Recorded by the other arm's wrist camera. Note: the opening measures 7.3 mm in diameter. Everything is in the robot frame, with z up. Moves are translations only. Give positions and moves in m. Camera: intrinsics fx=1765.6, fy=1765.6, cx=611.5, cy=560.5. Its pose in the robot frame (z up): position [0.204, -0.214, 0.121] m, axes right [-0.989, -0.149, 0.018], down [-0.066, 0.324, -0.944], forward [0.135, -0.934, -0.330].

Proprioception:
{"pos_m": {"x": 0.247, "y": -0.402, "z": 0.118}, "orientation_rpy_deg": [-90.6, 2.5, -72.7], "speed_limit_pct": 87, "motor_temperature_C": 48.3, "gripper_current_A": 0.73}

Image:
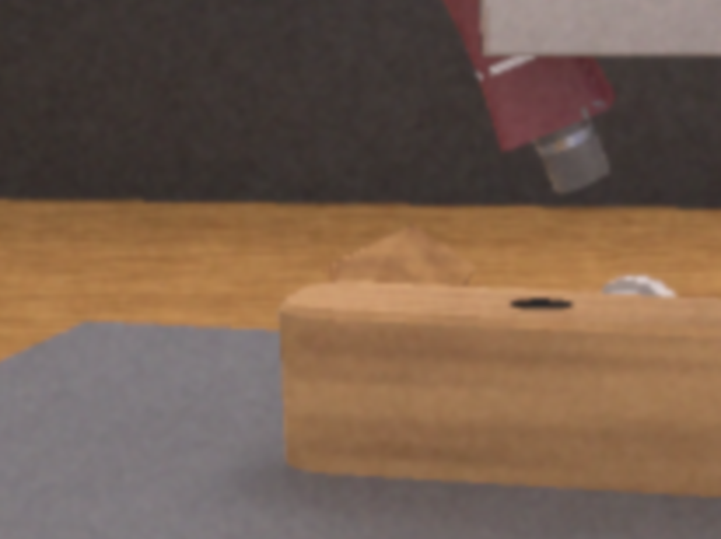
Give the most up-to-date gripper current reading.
0.73 A
